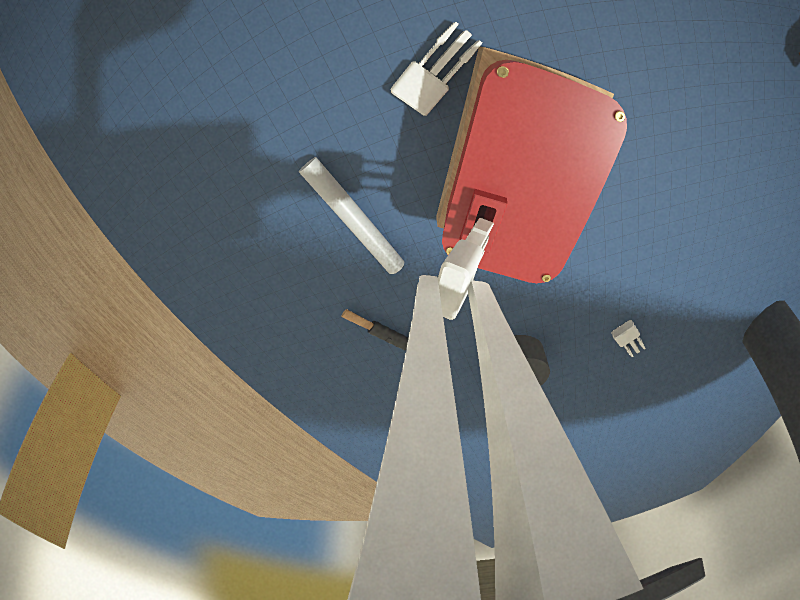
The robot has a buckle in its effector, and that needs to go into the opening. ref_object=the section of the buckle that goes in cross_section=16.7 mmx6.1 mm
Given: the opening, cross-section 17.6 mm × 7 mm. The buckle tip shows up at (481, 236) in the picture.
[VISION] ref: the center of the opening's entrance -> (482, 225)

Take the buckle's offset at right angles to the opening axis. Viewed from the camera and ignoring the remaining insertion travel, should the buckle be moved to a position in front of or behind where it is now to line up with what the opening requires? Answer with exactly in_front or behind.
in_front

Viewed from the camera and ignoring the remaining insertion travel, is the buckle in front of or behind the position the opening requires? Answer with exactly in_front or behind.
behind

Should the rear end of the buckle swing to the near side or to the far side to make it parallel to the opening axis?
Far side

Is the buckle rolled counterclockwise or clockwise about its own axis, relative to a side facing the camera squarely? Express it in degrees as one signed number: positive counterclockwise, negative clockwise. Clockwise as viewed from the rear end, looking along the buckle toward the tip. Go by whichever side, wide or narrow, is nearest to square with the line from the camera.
+11

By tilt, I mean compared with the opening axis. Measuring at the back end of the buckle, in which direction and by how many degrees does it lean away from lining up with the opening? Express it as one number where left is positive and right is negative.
+14°

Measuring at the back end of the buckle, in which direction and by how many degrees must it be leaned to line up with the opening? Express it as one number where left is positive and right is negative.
-14°

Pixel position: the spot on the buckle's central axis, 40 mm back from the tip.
(452, 287)

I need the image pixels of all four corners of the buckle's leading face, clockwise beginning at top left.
(479, 217), (493, 222), (483, 253), (470, 248)

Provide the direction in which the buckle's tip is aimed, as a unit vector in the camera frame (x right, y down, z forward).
[0.42, -0.55, 0.72]

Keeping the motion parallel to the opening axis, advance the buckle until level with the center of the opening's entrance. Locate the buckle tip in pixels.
(481, 234)
